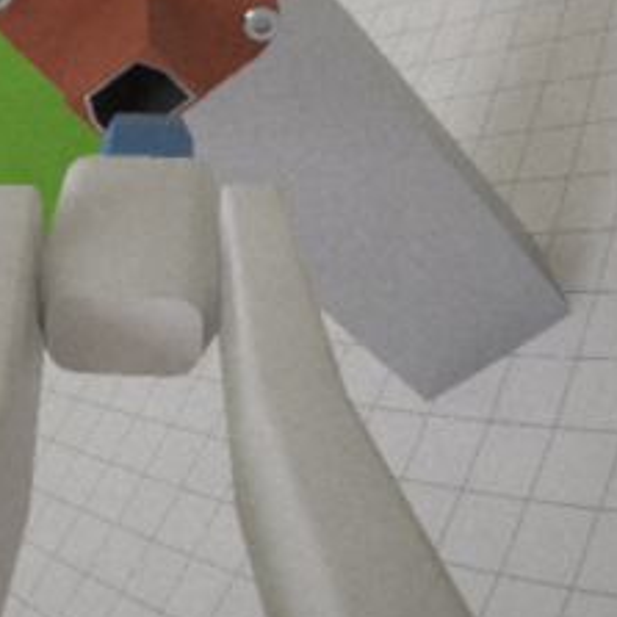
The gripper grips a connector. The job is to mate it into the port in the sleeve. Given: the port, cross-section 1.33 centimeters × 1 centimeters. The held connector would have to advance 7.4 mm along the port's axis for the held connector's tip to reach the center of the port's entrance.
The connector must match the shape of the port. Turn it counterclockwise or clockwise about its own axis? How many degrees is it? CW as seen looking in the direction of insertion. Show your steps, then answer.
Across its tip, its midline runs from (103, 142) to (193, 145)
Matched to the port, that would run from (114, 169) to (183, 117)
So it's rolled about 41° clockwise
=> Counterclockwise, 41°

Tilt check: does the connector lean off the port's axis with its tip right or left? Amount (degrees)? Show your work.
Tip at (148, 144)
30 mm back along its center line: (134, 253)
If it were straight, that would be at (153, 293)
The difference has a component of 18.0 px left
At about 8.95 px/mm, that's 18.0 / 8.95 = 2.0 mm
Its rear end leans asin(2.0 / 30) = 4° that way, so its tip points right
=> Right, 4°

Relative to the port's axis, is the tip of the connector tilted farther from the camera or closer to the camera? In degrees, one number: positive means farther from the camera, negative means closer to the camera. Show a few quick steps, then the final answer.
If it were straight, the connector would be seen about 35° from end-on
It's seen about 24° from end-on
Its rear end leans 35 - 24 = 11° closer to the camera, so its tip points farther from the camera
=> 11

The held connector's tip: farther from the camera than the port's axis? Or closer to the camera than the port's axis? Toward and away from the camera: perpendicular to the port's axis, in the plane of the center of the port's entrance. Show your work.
Tip at (148, 144), port at (134, 101)
Gap along the axis ≈ 7.4 mm
Pushed straight in, it lands at (147, 115)
Its miss has a component of 14.1 px farther from the camera
Scale that way ≈ 5.76 px/mm
Offset = 14.1 / 5.76 = 2.4 mm
=> Farther

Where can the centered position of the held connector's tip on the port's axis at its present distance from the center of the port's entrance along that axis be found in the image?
(134, 130)
